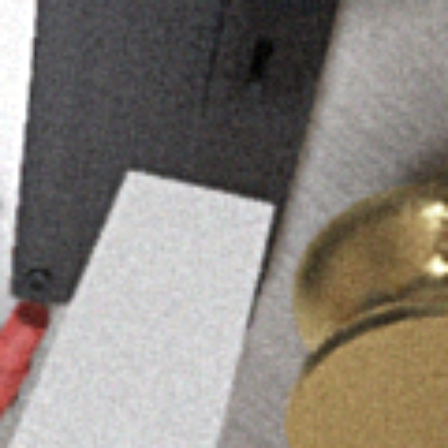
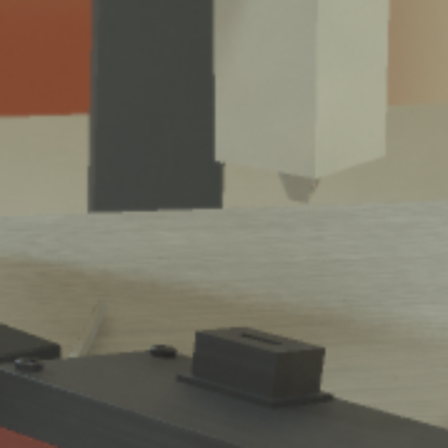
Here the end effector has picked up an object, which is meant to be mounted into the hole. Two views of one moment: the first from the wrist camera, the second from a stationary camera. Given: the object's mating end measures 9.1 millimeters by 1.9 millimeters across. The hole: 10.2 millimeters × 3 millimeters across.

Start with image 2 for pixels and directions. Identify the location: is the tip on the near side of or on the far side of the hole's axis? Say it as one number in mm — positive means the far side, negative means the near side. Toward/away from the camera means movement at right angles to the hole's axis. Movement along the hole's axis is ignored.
-14.3

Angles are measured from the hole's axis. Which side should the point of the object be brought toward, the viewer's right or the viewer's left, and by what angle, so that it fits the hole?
The viewer's left, 7°

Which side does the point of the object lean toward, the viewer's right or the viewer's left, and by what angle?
The viewer's right, 7°

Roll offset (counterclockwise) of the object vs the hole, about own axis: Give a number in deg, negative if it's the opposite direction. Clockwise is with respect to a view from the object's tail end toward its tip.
2

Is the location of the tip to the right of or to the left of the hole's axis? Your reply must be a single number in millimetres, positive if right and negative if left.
3.9

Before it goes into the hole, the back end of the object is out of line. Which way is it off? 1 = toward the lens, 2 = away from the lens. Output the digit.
1

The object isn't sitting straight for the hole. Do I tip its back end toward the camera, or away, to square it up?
Away
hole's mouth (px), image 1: [259, 67]
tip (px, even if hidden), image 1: [198, 225]
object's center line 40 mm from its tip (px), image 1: [135, 417]
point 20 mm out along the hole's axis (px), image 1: [269, 131]
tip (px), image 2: [299, 201]
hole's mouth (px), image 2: [260, 339]
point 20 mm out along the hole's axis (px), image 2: [273, 236]
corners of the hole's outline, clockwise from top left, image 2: [235, 334], [245, 333], [285, 343], [274, 344]
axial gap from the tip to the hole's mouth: 28.7 mm
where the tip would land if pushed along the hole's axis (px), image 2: [279, 354]
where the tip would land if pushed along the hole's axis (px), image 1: [195, 123]

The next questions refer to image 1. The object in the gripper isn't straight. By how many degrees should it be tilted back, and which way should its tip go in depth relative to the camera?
2°, tip toward the camera

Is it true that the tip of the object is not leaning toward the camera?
Yes

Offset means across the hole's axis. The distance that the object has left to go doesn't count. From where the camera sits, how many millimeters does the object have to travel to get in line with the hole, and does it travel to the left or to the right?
11.2 mm, to the right
